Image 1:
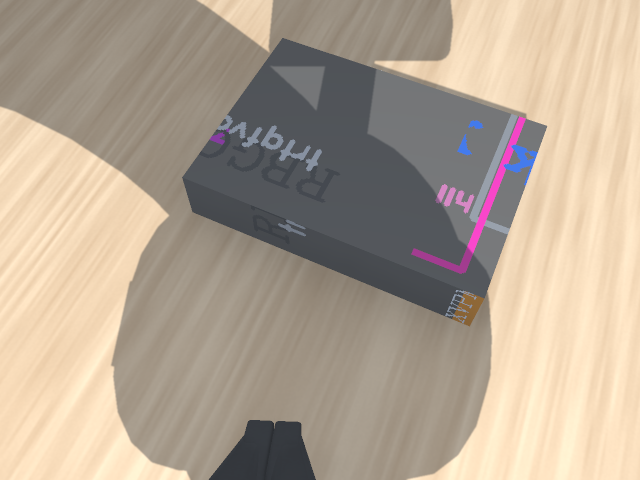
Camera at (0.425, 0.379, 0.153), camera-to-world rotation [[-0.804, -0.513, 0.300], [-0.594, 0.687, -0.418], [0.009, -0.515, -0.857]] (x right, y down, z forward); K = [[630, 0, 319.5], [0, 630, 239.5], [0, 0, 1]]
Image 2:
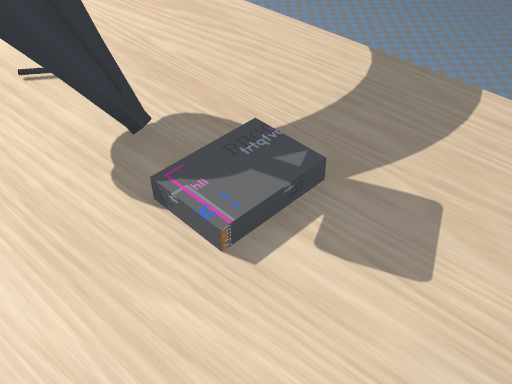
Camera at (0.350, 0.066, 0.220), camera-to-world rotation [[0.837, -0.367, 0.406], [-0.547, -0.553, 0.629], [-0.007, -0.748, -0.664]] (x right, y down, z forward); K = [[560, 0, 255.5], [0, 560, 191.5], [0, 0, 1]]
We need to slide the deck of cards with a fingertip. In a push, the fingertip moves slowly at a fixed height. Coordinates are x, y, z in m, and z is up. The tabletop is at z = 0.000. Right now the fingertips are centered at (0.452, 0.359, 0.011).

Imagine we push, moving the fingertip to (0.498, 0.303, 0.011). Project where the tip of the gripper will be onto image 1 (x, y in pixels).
(269, 180)

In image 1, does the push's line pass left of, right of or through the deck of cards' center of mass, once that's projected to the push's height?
Left of it

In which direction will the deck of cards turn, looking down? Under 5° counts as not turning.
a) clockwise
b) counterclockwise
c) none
a

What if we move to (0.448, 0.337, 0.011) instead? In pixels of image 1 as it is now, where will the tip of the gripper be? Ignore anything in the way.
(344, 379)
